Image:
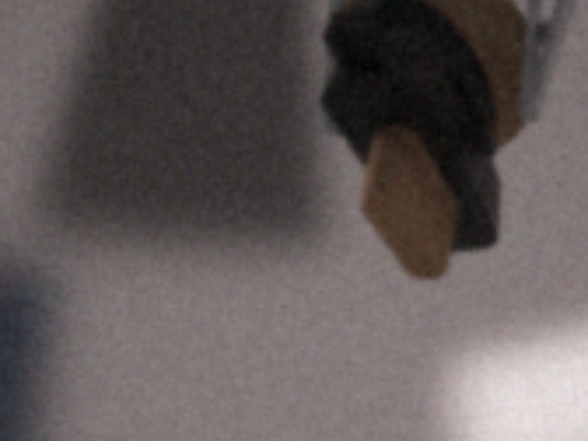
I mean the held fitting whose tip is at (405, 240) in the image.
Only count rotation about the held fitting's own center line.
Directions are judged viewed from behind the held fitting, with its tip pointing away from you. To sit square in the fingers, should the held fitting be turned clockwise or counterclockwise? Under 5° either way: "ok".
counterclockwise
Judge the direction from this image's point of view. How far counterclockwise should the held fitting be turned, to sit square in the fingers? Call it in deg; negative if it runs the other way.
-8
